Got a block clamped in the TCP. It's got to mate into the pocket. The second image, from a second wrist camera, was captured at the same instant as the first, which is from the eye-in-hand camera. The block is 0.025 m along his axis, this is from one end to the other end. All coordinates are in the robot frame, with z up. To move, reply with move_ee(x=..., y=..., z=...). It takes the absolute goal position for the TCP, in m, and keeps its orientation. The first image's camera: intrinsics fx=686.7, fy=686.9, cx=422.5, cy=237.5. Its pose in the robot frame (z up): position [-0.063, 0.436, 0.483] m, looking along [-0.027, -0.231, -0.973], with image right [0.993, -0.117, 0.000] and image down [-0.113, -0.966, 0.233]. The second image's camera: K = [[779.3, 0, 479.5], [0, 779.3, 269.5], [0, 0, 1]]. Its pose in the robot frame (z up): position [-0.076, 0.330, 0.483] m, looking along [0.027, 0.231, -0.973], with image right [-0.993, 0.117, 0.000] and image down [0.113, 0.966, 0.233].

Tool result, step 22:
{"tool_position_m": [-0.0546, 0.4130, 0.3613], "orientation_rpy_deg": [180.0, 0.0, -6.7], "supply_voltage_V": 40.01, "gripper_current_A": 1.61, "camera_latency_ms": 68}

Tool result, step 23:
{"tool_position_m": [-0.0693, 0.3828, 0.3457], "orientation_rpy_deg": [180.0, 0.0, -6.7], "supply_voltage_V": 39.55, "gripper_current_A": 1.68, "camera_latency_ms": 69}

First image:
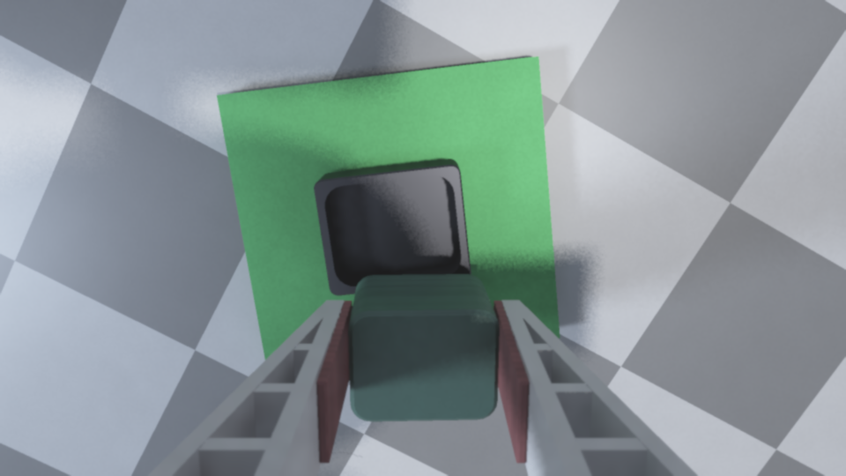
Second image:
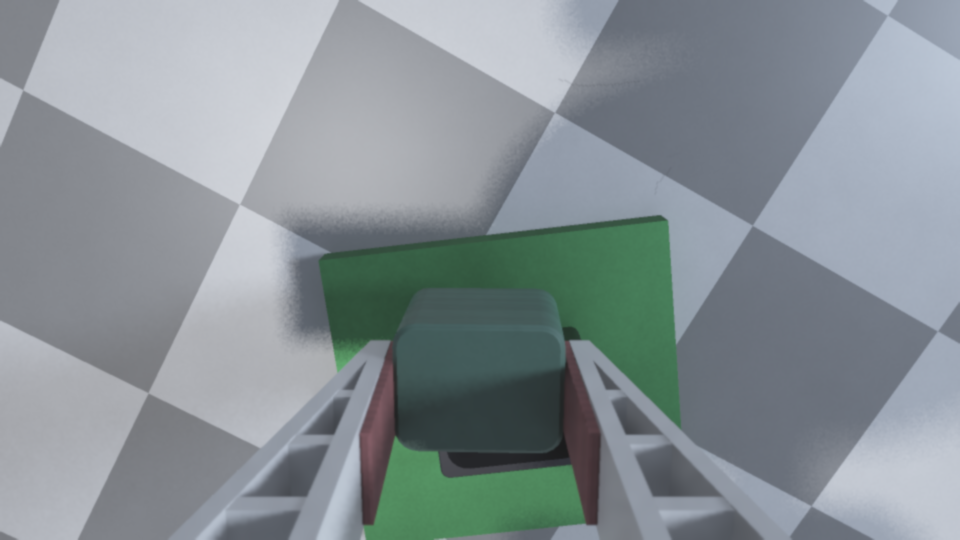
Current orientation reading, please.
[180.0, 0.0, -6.7]

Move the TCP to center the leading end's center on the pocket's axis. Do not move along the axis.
move_ee(x=-0.0734, y=0.4026, z=0.3457)
